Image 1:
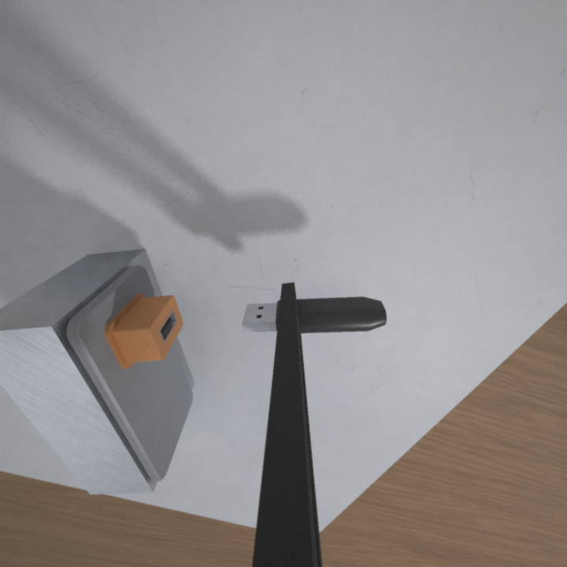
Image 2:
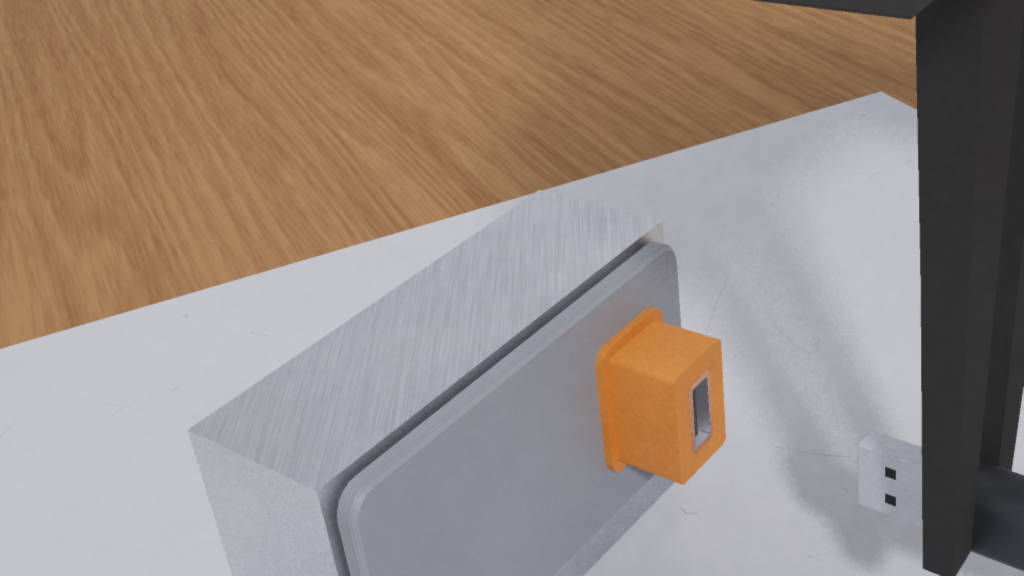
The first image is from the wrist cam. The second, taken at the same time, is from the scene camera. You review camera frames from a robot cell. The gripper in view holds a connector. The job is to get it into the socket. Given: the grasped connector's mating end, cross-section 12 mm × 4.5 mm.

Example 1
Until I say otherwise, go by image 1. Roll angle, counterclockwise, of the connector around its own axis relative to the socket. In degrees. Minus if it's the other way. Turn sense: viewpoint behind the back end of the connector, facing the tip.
+0.9
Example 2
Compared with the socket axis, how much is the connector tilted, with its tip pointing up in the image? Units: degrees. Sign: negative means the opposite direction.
+2.4
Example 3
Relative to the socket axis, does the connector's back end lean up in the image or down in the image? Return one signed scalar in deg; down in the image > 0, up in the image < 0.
+2.4
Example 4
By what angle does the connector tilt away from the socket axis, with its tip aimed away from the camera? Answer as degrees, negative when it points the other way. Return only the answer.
-0.6
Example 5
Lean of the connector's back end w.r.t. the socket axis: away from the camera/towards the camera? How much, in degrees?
Away, 0.6°
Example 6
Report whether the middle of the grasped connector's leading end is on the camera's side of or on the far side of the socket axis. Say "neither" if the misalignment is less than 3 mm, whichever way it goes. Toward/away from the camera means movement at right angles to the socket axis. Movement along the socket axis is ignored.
neither
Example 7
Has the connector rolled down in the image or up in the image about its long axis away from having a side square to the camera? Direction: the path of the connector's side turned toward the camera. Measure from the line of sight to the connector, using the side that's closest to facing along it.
Down
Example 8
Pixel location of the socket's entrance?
(168, 325)
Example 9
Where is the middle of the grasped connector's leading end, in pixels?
(245, 317)
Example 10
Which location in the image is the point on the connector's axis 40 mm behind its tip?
(354, 313)
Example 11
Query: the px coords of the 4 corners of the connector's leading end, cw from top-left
(247, 303), (248, 313), (243, 332), (241, 322)
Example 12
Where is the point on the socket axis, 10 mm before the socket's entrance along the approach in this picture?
(194, 323)
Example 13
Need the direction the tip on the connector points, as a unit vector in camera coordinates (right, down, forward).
[-1.00, 0.04, 0.07]
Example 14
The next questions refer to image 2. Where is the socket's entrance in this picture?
(701, 412)
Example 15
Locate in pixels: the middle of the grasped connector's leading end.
(864, 466)
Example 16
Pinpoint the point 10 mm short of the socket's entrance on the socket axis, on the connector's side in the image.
(752, 429)
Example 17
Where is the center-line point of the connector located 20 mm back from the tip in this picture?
(986, 510)
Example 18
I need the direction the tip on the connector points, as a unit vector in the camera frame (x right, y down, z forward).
[-0.75, -0.24, 0.62]
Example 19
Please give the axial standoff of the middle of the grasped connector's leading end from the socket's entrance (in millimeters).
30 mm
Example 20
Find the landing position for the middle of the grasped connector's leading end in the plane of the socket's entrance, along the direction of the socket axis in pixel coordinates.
(703, 412)
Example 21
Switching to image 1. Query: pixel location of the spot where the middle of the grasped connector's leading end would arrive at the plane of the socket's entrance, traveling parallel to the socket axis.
(168, 323)
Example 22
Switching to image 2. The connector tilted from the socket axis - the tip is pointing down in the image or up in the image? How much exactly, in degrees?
Up, 0.8°
